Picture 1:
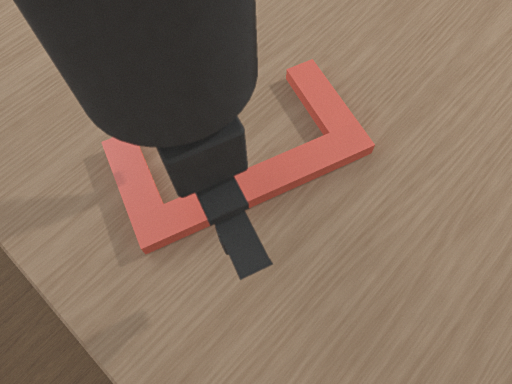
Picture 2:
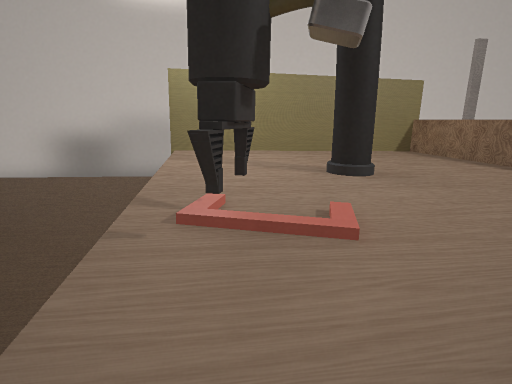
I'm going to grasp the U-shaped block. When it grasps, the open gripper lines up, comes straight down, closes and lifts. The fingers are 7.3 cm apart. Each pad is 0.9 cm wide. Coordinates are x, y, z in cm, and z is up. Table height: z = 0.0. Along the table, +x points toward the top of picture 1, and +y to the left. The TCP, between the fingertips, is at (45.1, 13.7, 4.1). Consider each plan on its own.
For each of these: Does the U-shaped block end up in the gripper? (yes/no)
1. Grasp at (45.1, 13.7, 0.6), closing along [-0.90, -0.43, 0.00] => yes
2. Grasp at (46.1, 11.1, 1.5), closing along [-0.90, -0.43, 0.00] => no
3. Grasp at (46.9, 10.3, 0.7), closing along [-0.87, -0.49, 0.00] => yes
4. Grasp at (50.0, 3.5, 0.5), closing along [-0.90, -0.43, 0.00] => no
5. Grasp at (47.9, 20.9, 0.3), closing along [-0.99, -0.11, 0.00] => no
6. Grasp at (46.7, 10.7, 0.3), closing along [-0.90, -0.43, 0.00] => yes
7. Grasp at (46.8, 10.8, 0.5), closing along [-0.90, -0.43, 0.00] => yes
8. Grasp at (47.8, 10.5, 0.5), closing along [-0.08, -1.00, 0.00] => no
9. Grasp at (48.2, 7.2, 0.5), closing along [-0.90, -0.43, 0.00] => yes
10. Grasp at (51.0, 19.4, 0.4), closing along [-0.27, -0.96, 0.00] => no
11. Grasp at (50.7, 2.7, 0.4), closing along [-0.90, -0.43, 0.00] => no
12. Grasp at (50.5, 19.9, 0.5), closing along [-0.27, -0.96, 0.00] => no
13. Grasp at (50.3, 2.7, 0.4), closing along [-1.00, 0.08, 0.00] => no
